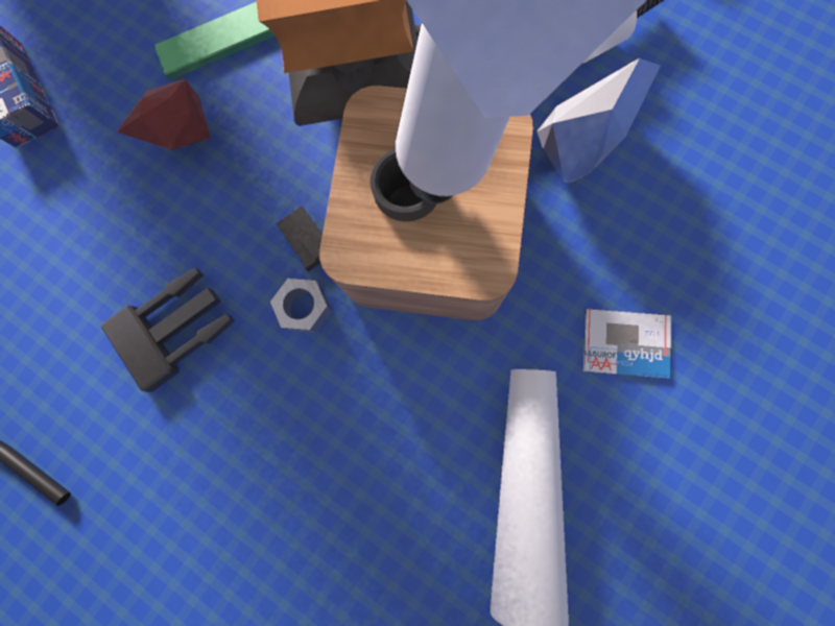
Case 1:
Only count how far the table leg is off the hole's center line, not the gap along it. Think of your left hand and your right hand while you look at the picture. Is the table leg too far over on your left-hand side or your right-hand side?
It's too far over on the right-hand side.
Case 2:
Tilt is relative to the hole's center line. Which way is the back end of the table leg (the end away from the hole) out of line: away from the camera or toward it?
Toward it
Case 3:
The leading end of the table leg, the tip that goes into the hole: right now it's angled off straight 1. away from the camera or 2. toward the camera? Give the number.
1
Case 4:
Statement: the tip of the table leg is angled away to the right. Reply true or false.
false
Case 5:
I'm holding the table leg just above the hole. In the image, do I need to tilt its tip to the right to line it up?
Yes
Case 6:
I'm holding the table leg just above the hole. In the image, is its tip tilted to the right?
No
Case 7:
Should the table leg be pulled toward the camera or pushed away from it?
pushed
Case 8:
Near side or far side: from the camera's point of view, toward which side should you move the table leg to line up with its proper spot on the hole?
Far side
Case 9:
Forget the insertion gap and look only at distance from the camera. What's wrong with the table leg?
Too close to the camera.
